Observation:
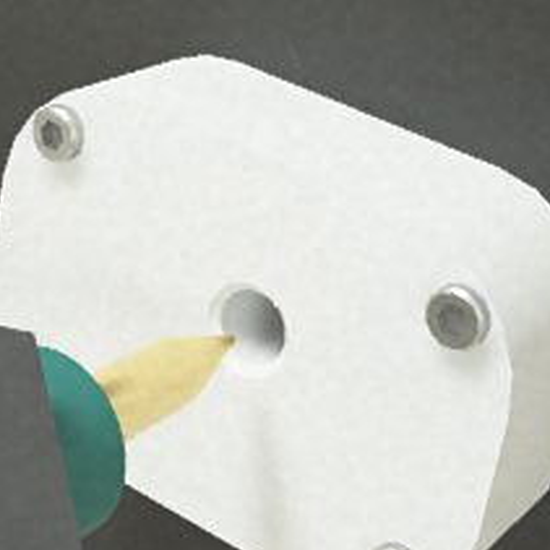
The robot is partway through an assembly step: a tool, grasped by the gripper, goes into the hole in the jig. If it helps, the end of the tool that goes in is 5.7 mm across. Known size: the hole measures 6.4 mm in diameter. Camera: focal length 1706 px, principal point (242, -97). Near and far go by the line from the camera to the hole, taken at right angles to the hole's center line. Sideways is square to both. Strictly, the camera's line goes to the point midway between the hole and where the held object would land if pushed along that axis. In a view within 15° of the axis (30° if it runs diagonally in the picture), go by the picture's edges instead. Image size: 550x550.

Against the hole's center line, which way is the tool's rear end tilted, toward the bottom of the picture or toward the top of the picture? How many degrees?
0°
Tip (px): (231, 339)
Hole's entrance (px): (247, 330)
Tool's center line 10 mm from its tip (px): (158, 379)
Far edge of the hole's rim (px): (220, 345)
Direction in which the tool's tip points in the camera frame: [0.55, -0.09, 0.83]
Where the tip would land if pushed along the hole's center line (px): (252, 327)
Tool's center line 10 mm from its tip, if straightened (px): (158, 380)
